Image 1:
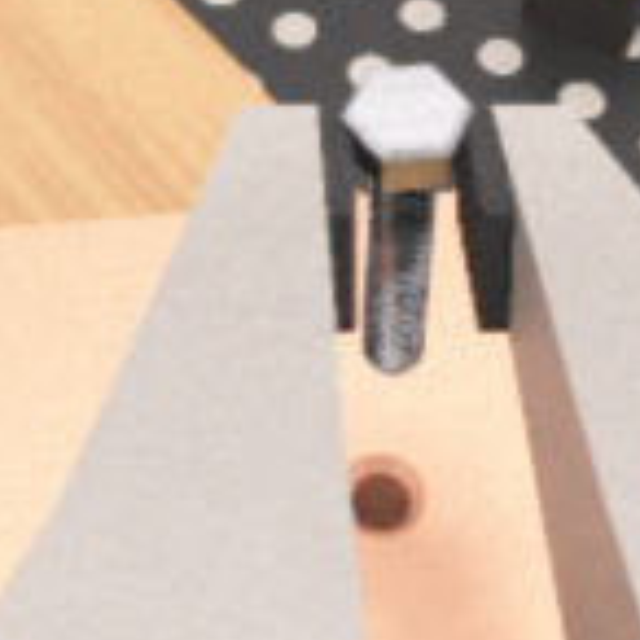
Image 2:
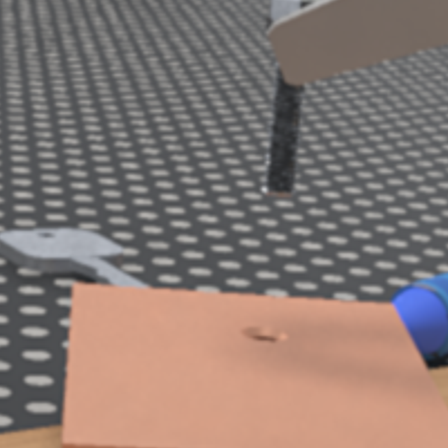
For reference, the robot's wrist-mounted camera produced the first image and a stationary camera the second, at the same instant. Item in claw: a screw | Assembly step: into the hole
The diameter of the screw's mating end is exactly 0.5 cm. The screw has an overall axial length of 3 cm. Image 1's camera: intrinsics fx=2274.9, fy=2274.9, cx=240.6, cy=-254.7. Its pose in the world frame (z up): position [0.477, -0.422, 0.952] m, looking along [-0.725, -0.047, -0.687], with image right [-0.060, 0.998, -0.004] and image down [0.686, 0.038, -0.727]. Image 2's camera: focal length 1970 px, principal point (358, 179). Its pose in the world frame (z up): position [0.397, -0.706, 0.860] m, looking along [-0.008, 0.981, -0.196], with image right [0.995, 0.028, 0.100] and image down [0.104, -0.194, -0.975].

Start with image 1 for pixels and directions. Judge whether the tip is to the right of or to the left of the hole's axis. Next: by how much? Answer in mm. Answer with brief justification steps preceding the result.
Tip at (392, 349), hole at (380, 494)
Gap along the axis ≈ 22.1 mm
Pushed straight in, it lands at (381, 494)
Its miss has a component of 0.4 px to the right
Scale that way ≈ 12.08 px/mm
Offset = 0.4 / 12.08 = 0.0 mm
=> 0.0 mm
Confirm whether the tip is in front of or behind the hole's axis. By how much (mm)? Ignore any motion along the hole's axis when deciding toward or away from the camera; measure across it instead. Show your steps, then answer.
Image 1: tip at (392, 349), hole at (380, 494)
Image 2: tip at (278, 192), hole at (265, 333)
Let g be the gap along the axis, d the offset away from image 1's camera, and s the offset to the right in image 1
s ≈ 0.0 mm
In image 1 it looks 10.6 mm out along the axis: 0.48 g + 0.88 d = 10.6
In image 2 it looks 21.3 mm out along the axis: 0.96 g + 0.03 d + 0.27 s = 21.3
Solving: g = 22.2 mm, d = -0.1 mm
=> 0.1 mm in front
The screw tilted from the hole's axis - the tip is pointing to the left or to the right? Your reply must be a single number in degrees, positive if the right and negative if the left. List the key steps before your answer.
Tip at (392, 349)
30 mm back along its center line: (408, 108)
If it were straight, that would be at (410, 107)
The difference has a component of 1.8 px to the left
At about 14.9 px/mm, that's 1.8 / 14.9 = 0.1 mm
Its upper end leans asin(0.1 / 30) = 0° that way
=> 0
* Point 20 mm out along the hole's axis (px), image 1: (390, 364)
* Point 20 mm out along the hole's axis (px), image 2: (277, 206)
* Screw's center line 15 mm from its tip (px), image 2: (288, 94)
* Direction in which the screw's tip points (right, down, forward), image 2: [-0.10, 0.97, 0.20]
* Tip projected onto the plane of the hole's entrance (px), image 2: (265, 333)
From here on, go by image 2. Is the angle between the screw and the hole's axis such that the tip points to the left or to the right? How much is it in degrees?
0°
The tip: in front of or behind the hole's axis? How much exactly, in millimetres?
0.0 mm
